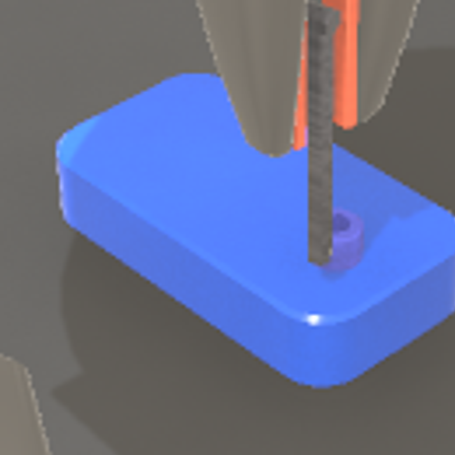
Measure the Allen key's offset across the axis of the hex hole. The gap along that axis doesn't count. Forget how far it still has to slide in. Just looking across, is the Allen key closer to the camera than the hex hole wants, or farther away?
closer
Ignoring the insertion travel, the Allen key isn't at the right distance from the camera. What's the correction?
Move it farther from the camera.
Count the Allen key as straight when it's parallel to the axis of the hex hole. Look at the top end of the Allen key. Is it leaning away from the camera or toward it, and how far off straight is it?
Toward the camera, 8 degrees
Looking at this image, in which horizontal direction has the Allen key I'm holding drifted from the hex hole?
To the left.
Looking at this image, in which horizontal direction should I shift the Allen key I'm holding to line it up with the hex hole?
To the right.
